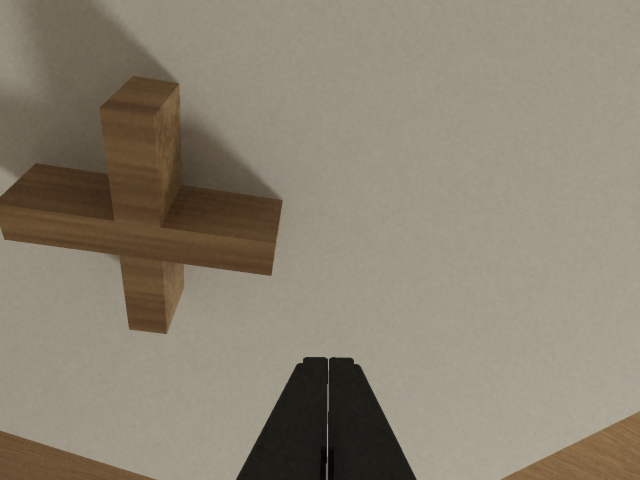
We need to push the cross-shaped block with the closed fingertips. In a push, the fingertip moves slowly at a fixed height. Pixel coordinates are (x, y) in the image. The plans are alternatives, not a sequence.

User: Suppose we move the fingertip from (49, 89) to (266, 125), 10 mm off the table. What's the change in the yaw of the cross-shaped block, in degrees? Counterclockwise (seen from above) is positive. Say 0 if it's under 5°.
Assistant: -49

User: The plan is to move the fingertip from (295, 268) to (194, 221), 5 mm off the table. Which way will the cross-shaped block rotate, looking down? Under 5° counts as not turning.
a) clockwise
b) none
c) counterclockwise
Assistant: c

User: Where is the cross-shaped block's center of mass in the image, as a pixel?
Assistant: (151, 218)

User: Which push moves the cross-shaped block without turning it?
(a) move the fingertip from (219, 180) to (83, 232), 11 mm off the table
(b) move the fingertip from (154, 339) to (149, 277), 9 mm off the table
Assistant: (b)

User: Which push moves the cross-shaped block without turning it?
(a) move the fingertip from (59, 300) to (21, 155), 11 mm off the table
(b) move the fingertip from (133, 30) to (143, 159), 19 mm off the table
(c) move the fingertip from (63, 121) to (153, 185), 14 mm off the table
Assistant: (b)
